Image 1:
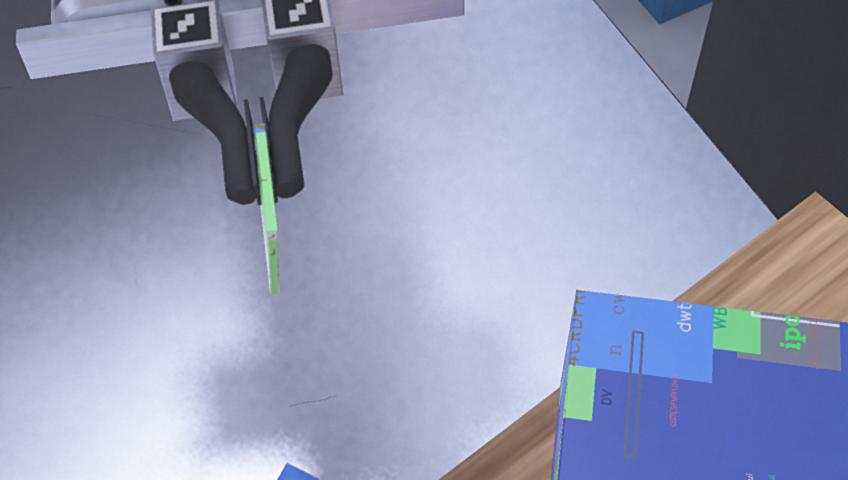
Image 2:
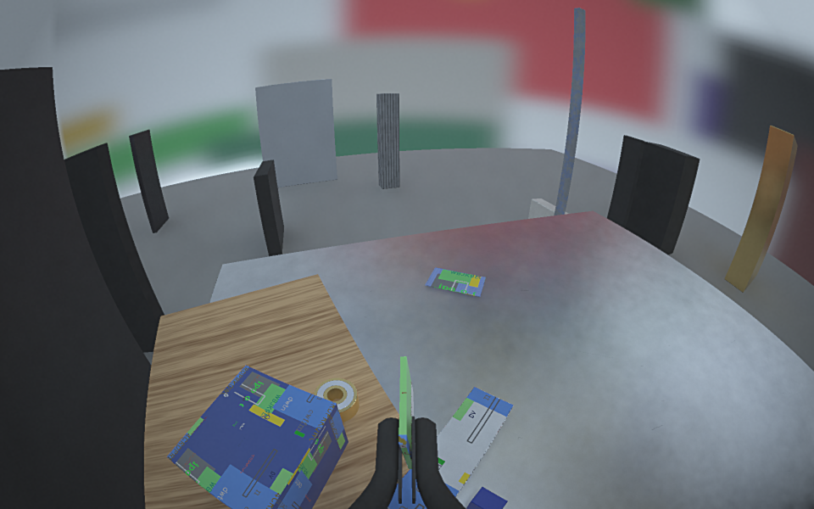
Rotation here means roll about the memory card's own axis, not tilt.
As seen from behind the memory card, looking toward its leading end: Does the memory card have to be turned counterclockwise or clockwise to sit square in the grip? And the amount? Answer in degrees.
Clockwise, 6 deg
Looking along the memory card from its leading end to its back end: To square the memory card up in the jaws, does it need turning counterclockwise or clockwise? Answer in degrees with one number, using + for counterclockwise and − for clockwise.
6
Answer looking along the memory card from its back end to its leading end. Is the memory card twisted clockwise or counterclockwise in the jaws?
Counterclockwise
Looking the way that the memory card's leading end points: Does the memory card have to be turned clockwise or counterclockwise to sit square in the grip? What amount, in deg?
Clockwise, 6 deg
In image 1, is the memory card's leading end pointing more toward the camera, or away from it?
Toward
